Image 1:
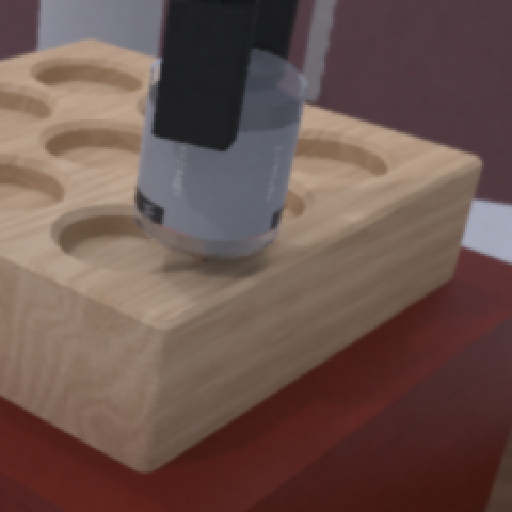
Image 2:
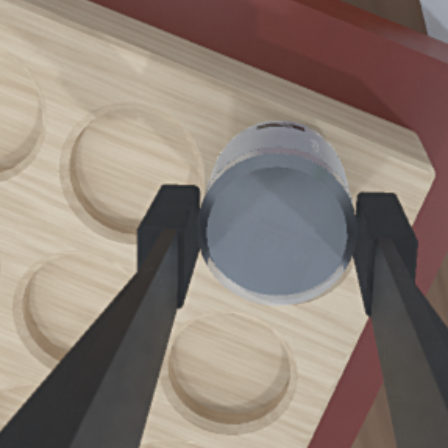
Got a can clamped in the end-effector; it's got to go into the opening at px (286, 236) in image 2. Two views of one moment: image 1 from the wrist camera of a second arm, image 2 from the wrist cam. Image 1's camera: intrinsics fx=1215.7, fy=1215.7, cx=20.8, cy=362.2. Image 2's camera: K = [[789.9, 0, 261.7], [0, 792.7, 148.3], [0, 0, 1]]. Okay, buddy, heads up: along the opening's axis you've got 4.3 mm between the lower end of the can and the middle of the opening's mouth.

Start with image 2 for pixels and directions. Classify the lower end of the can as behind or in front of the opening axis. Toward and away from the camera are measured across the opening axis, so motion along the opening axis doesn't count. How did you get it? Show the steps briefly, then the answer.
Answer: Image 2: leading end at [278, 183], opening at [286, 236]
Image 1: leading end at [204, 228], opening at [132, 236]
Let g be the gap along the axis, d the offset away from image 2's camera, and s the offset to the right in image 2
s ≈ -3.6 mm
In image 2 it looks -11.3 mm out along the axis: 0.36 g + 0.93 d + 0.03 s = -11.3
In image 1 it looks 3.1 mm out along the axis: 0.91 g + 0.16 d - 0.38 s = 3.1
Solving: g = 4.3 mm, d = -13.7 mm
So: in front

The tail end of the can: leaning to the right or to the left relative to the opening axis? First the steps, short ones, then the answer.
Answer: Leading end at [278, 183]
30 mm back along its center line: [277, 228]
If it were straight, that would be at [269, 231]
The difference has a component of 7.0 px to the right
At about 5.46 px/mm, that's 7.0 / 5.46 = 1.3 mm
Its tail end leans asin(1.3 / 30) = 2° that way, so its leading end points to the left
So: right
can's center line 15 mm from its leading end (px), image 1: [215, 159]
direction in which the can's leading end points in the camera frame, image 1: [-0.06, 0.83, 0.55]
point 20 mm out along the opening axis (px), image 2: [282, 272]
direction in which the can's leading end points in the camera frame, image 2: [0.03, -0.23, 0.97]
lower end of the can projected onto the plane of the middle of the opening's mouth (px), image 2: [279, 177]
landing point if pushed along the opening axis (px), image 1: [201, 248]

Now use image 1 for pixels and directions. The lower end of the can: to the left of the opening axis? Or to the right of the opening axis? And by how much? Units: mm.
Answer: right, 14.1 mm

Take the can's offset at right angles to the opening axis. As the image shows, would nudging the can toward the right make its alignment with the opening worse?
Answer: Yes
